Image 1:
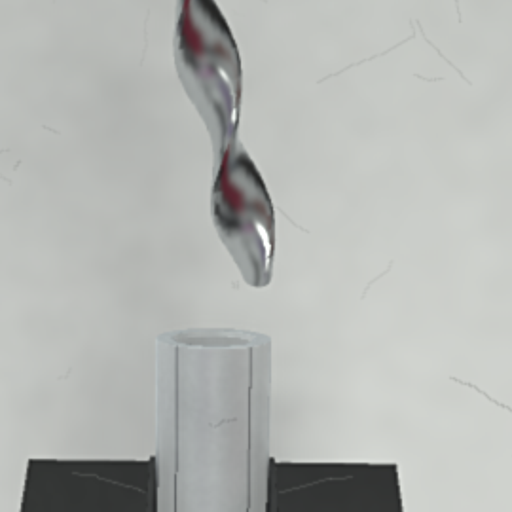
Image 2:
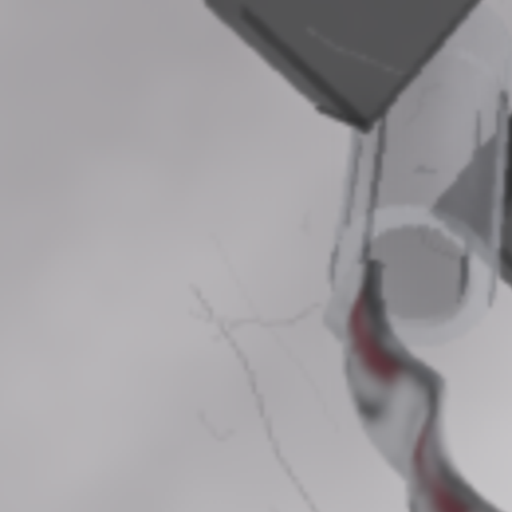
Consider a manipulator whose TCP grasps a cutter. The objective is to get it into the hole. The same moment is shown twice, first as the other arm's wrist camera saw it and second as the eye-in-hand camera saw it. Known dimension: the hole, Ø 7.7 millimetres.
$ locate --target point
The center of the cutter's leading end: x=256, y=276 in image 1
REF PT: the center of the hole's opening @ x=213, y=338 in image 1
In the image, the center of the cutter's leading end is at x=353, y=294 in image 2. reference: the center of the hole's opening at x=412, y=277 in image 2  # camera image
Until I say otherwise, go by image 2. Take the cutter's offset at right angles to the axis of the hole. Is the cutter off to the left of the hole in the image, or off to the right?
It's off to the left.
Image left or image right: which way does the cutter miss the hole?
Image left
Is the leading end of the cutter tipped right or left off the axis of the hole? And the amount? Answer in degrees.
left, 19 degrees
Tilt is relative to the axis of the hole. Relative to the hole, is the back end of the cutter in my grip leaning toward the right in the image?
Yes
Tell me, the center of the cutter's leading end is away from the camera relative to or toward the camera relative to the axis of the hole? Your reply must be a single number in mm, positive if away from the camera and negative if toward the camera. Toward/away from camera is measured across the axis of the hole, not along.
-2.0
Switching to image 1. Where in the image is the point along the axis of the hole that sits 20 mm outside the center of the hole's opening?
x=215, y=139
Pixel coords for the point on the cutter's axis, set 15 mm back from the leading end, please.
x=224, y=136
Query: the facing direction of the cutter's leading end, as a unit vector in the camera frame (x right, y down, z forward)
[0.22, 0.90, 0.37]
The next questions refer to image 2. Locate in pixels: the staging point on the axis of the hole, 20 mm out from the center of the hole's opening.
x=392, y=448
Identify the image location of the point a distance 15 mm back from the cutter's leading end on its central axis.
x=412, y=422
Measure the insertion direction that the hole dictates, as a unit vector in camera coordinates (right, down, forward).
[-0.01, -0.62, 0.79]
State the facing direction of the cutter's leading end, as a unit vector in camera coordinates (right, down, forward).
[-0.33, -0.60, 0.73]
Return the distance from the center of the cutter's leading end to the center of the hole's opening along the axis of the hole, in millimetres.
6.2 mm
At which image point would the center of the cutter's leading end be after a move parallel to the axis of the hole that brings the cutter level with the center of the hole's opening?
x=360, y=245
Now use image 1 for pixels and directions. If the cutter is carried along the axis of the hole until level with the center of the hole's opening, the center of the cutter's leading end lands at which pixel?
x=255, y=337
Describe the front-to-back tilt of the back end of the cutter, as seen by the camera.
Leaning toward the camera
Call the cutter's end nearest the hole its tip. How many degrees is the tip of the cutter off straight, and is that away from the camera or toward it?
14°, away from the camera
